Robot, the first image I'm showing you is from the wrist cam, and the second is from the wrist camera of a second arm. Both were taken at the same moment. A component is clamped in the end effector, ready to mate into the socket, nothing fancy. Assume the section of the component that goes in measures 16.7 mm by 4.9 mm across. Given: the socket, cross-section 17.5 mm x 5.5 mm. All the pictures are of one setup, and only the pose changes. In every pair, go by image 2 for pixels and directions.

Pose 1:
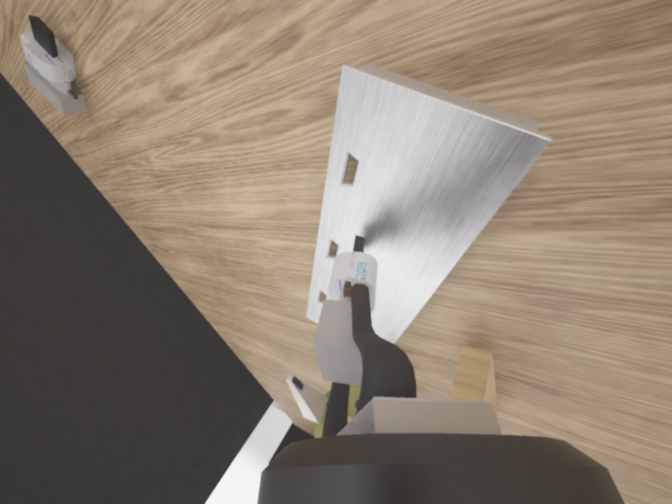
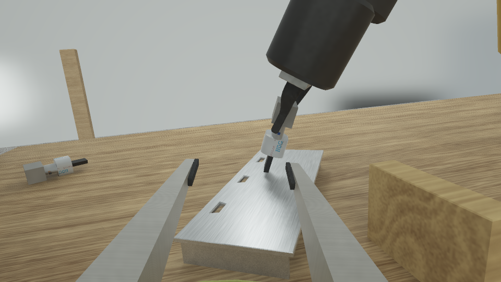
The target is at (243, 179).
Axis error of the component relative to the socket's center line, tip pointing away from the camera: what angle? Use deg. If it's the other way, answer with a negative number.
+4.5
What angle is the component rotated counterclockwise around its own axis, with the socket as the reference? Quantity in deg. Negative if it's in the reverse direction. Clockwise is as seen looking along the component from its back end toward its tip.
+13.1

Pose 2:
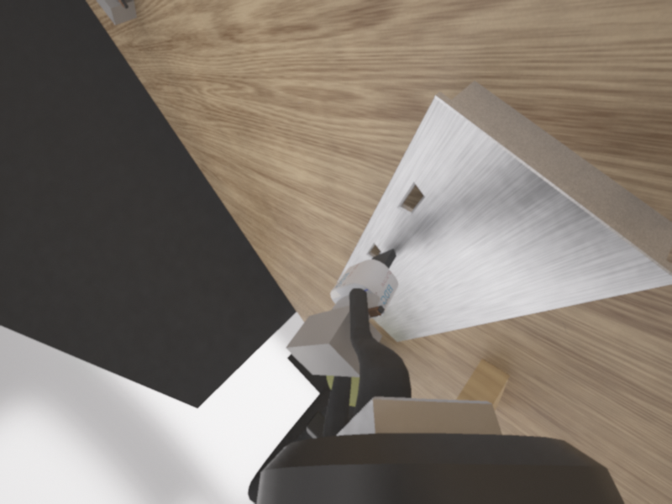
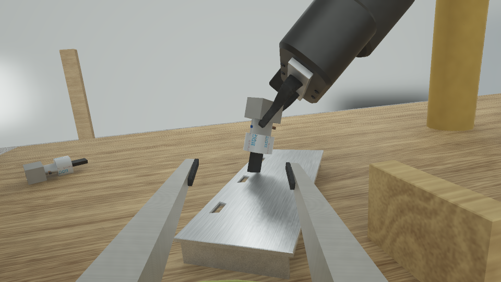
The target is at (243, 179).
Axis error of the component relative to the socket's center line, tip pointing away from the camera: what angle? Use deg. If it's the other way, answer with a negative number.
-12.5
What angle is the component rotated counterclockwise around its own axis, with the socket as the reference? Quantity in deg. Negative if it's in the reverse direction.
-21.0
